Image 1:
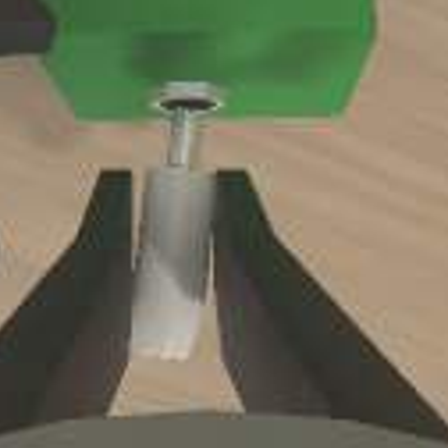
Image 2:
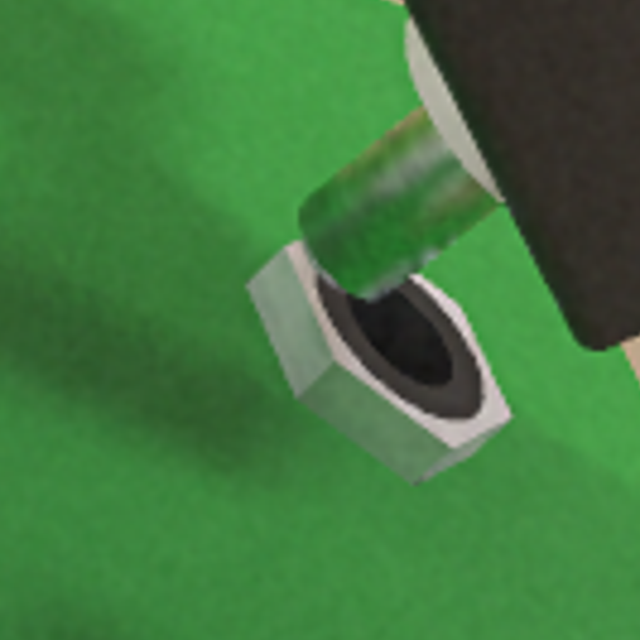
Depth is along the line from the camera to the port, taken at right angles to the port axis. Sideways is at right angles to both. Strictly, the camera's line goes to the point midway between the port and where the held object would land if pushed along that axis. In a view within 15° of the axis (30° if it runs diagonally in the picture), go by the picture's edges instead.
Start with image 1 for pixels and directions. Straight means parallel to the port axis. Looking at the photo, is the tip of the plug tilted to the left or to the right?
To the right.
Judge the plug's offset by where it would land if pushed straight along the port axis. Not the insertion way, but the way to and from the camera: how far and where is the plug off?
6 mm too close to the camera
